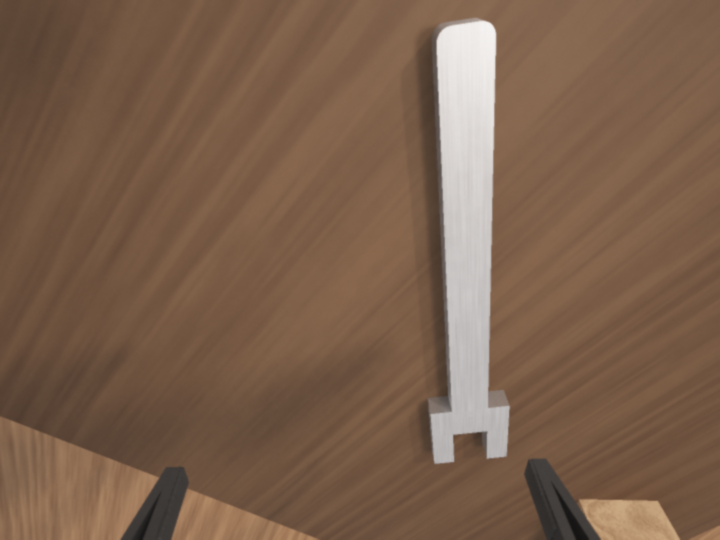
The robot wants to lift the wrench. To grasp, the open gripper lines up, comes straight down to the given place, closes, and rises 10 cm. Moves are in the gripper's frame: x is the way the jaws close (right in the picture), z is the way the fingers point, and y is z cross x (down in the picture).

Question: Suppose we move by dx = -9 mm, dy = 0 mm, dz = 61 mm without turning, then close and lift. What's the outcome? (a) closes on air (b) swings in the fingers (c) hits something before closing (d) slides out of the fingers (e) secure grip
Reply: c

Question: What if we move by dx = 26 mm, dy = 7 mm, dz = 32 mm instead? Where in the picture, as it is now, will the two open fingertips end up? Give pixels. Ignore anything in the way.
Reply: [305, 392] and [572, 386]

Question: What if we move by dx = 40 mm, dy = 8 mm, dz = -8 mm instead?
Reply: [348, 522] and [691, 513]

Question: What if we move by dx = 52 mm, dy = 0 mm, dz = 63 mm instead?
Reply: [383, 311] and [614, 307]

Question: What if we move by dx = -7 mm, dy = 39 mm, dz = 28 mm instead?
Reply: [213, 469] and [458, 463]
